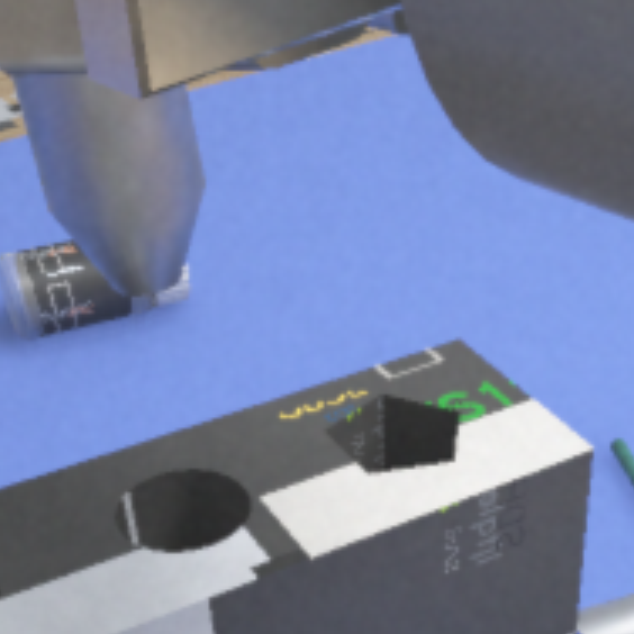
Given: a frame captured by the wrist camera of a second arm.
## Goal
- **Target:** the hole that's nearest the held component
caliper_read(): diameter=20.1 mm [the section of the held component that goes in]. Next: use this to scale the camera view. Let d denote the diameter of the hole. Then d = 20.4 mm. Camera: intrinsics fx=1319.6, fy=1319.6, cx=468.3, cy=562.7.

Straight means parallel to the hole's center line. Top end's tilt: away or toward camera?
away
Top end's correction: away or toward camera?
toward
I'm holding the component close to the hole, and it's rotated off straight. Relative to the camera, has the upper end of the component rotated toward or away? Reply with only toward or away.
away
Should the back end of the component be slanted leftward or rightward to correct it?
It should be slanted rightward.
